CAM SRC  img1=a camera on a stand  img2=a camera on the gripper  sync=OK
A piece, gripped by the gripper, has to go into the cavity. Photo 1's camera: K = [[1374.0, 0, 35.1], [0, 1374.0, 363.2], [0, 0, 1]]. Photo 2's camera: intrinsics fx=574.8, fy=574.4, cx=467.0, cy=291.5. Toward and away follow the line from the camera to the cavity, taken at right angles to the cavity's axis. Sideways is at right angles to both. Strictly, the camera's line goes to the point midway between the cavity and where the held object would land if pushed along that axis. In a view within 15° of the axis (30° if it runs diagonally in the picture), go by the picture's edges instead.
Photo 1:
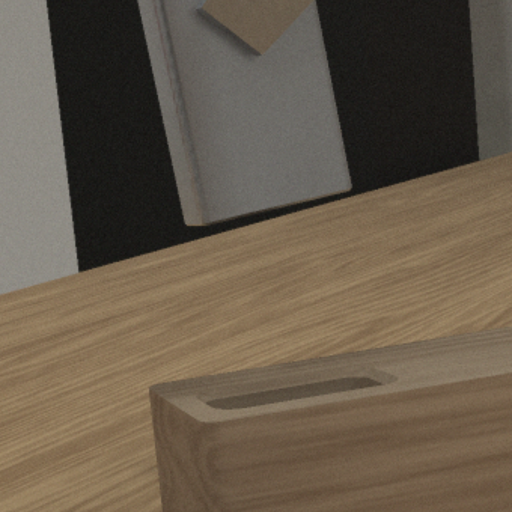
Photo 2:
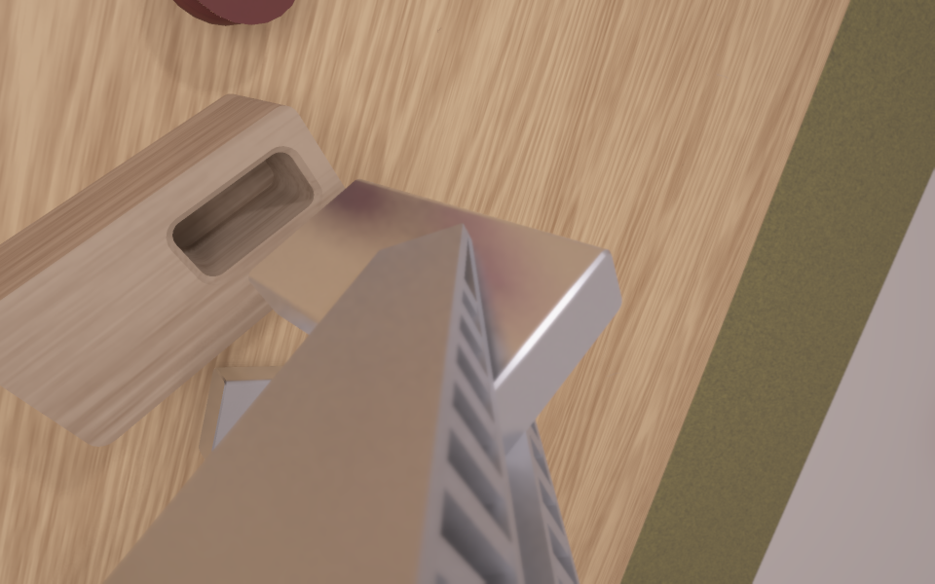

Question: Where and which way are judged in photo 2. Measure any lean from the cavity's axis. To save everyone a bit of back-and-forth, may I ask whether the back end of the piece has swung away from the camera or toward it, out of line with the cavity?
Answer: Away

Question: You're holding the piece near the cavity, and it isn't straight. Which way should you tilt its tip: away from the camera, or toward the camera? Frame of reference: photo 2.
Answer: away

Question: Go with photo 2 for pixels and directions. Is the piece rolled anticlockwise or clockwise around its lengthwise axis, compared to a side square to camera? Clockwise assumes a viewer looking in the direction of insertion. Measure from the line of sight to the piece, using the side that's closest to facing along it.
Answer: Clockwise

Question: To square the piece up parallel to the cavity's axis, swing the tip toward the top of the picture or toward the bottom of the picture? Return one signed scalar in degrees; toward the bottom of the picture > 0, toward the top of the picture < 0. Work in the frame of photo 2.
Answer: -4

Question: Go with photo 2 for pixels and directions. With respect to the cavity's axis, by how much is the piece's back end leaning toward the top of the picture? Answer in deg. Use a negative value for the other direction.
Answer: 4
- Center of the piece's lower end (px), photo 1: [268, 208]
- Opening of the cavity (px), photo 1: [295, 387]
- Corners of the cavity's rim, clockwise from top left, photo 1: [199, 393], [360, 367], [396, 380], [225, 409]
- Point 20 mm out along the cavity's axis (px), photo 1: [288, 303]
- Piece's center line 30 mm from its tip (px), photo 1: [241, 77]
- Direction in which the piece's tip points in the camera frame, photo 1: [0.22, 0.96, 0.14]
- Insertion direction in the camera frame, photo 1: [0.12, 0.98, 0.18]
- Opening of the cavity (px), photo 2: [250, 215]
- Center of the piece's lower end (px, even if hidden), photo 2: [320, 245]
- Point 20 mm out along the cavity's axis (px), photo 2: [276, 232]
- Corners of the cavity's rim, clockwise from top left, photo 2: [166, 234], [286, 147], [322, 199], [213, 284]
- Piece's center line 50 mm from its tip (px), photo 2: [466, 311]
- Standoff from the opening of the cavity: 43 mm
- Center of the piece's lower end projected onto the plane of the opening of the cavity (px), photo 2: [256, 207]
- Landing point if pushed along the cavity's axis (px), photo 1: [285, 389]

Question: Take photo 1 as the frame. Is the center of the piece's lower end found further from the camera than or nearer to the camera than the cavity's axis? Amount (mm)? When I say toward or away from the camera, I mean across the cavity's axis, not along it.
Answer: Nearer, 2 mm

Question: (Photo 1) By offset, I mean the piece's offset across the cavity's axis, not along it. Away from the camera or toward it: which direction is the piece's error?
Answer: Toward the camera.
